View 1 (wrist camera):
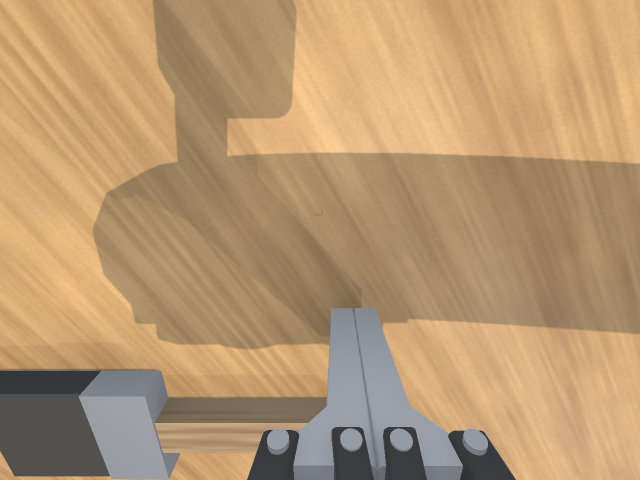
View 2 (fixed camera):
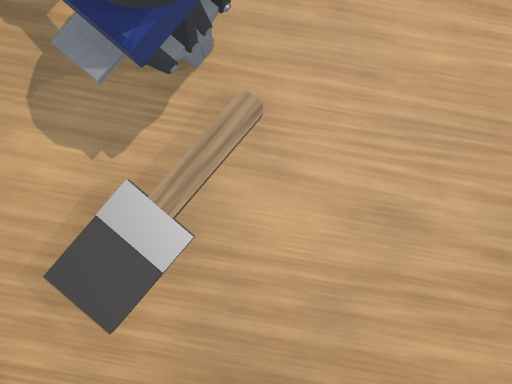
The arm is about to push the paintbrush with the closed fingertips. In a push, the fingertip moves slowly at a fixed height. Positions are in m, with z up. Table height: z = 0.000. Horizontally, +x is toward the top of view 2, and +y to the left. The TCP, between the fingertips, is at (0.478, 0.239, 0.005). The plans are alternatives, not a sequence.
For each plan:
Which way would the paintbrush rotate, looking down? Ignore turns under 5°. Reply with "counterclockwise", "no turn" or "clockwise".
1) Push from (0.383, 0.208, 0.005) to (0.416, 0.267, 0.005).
counterclockwise
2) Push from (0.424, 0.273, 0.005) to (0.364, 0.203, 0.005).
clockwise
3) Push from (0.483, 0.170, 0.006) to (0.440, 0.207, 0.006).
no turn
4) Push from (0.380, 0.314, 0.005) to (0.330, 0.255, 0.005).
counterclockwise
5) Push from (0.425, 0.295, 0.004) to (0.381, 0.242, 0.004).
clockwise
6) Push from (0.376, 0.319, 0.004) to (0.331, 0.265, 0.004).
counterclockwise
